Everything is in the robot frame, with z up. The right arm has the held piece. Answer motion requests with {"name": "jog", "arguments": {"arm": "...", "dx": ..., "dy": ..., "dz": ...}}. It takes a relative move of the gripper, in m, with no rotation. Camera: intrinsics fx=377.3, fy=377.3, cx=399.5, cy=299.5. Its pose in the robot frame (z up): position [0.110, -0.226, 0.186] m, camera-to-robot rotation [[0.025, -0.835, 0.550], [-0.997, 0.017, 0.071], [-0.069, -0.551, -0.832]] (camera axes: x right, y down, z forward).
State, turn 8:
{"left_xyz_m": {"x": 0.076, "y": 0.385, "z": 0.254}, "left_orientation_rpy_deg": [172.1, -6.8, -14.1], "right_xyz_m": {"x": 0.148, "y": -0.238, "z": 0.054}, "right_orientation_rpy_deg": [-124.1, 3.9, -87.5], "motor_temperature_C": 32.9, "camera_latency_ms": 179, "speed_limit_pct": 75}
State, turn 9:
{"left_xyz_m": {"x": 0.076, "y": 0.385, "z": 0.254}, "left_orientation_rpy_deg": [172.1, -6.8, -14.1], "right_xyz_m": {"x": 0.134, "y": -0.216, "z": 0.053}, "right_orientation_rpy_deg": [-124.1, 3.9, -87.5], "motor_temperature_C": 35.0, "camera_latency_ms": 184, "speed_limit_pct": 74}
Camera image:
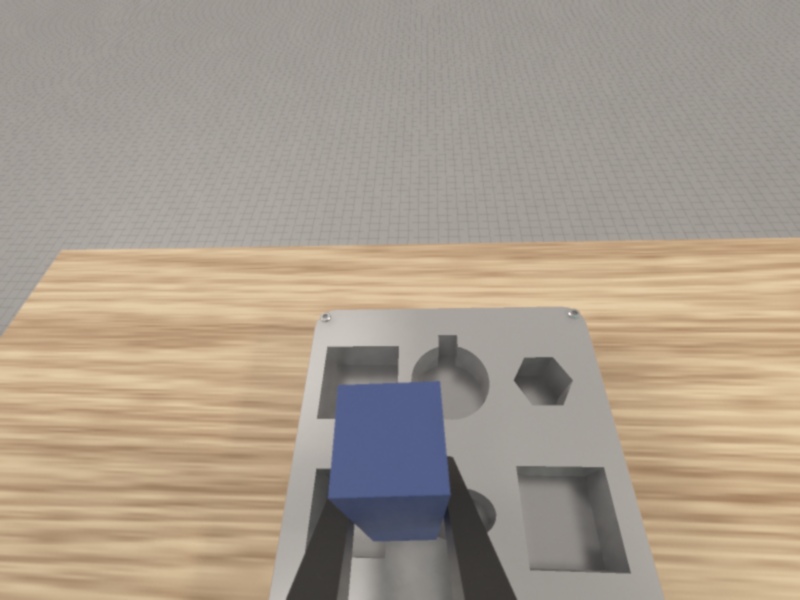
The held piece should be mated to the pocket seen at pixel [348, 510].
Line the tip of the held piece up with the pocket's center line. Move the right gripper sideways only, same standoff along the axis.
{"name": "jog", "arguments": {"arm": "right", "dx": -0.002, "dy": 0.023, "dz": 0.000}}

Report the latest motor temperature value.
35.0 C
